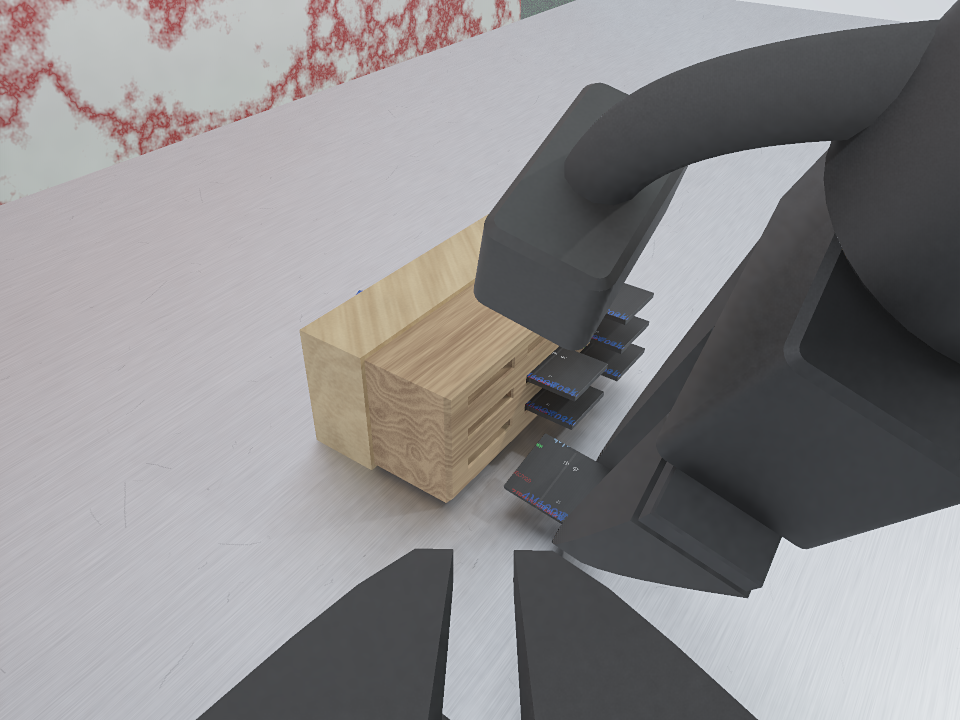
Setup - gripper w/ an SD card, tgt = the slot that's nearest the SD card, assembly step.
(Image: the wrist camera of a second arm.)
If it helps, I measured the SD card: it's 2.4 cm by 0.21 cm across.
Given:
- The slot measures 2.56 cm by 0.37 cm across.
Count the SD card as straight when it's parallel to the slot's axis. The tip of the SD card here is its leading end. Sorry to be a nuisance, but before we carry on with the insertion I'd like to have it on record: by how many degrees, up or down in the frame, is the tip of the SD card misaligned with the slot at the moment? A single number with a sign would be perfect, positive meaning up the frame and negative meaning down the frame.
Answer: +4°
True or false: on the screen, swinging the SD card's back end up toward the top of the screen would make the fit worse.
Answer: False
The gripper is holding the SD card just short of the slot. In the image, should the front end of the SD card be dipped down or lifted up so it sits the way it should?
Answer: down
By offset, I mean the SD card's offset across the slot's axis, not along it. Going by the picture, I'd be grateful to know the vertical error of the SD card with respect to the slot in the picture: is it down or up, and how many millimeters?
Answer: Down, 0.6 mm
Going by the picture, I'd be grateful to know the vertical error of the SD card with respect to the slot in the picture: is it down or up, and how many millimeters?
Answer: Down, 0.6 mm
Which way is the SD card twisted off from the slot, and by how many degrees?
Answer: Counterclockwise, 20°
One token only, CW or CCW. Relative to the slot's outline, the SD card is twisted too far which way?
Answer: CCW
